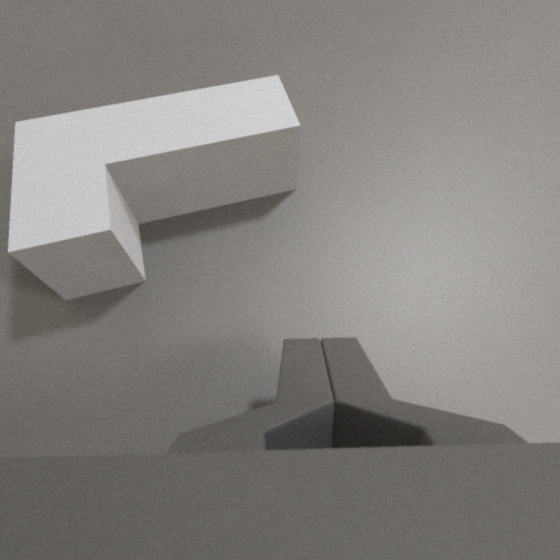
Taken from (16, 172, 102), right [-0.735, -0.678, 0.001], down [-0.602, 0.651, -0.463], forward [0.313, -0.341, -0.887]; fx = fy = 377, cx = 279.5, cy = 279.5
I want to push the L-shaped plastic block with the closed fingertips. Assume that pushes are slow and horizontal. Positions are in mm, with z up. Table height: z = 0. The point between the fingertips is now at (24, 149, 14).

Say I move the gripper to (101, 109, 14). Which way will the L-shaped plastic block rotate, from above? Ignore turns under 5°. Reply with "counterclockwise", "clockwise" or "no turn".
counterclockwise
